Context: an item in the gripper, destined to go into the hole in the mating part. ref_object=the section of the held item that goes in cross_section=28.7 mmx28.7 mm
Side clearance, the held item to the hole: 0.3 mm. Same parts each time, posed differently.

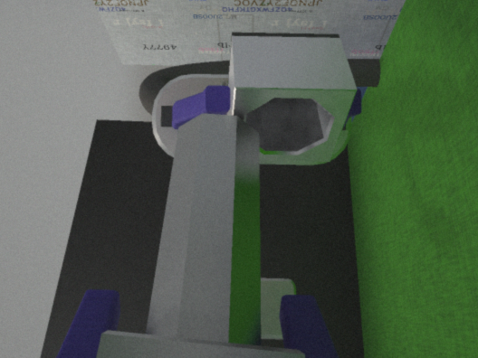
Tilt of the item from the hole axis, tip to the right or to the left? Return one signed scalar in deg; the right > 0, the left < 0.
4
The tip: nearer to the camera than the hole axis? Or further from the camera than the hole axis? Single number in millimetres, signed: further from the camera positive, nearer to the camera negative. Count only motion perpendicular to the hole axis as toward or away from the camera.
3
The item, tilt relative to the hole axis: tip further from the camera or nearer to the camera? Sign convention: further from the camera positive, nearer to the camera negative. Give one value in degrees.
1
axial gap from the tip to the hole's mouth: 1 mm

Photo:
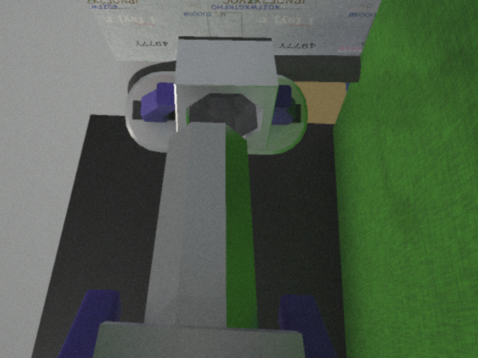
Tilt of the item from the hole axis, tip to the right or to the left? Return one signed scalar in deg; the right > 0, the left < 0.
1
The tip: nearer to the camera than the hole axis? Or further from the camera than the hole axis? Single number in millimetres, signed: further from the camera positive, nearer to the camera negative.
-5
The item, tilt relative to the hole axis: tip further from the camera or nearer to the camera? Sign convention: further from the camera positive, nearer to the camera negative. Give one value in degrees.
7
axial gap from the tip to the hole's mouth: 19 mm

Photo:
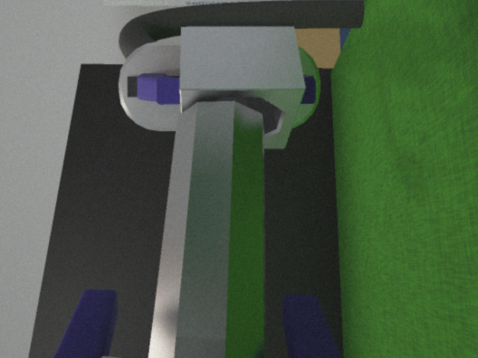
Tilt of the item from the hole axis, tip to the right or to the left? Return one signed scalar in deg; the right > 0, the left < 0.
5
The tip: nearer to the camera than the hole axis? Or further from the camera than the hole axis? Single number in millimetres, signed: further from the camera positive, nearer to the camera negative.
-2
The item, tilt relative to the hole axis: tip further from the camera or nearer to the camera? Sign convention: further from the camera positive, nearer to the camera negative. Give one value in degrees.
-2
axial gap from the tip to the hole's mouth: 2 mm

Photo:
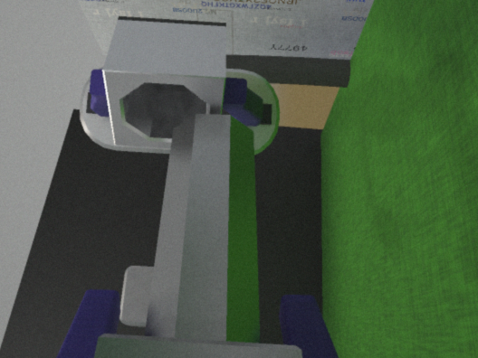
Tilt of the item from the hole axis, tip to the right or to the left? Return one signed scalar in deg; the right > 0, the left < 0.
1
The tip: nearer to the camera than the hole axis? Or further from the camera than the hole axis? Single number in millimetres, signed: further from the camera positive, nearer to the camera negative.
9
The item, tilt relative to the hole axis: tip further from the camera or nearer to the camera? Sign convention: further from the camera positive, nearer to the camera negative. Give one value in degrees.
1
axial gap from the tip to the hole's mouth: 2 mm

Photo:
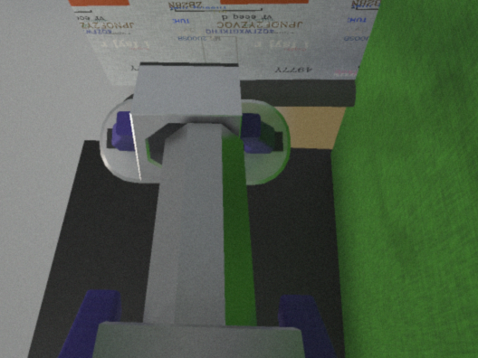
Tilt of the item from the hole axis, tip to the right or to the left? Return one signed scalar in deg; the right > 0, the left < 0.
0
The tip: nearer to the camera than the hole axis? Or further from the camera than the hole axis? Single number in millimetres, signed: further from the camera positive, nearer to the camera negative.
-3
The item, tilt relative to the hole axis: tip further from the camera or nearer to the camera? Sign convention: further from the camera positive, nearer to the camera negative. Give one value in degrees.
4
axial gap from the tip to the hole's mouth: 2 mm

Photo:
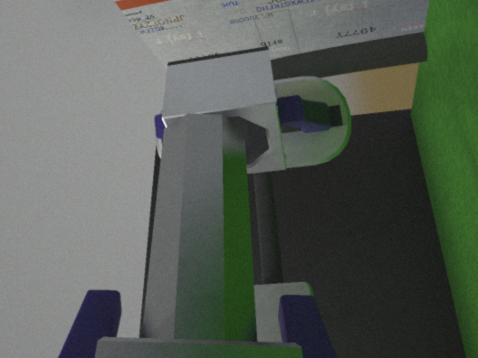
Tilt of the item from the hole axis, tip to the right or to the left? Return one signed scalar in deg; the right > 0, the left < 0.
0
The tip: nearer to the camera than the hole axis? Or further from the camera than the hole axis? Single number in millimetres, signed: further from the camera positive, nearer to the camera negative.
-4
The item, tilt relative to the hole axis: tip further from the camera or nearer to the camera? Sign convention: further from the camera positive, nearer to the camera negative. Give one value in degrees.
0
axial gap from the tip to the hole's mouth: 0 mm

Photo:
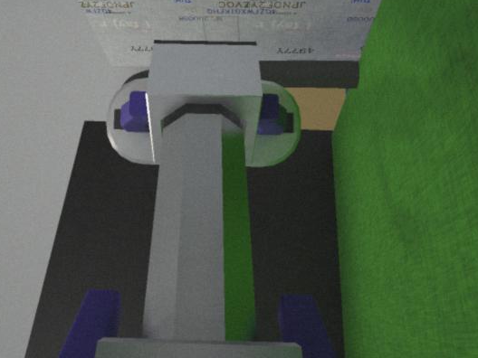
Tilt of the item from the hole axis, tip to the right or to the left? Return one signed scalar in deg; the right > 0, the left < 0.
0
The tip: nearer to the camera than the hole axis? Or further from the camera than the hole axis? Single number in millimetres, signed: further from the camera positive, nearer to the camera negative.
0
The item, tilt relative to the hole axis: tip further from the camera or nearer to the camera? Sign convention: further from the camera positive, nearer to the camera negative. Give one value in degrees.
0
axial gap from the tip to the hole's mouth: 3 mm

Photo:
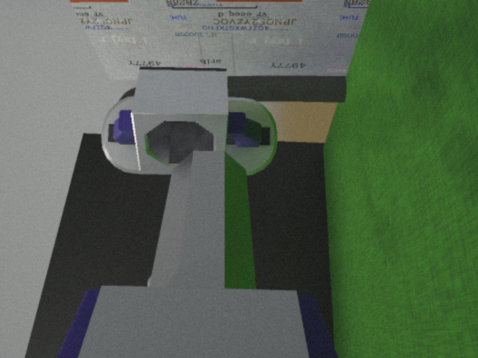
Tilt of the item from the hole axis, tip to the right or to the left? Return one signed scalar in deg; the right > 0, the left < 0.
2
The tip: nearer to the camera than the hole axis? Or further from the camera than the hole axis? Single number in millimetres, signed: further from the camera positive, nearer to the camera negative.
-5
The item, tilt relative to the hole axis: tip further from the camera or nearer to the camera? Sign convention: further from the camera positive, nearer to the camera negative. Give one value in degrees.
21
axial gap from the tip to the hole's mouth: 22 mm
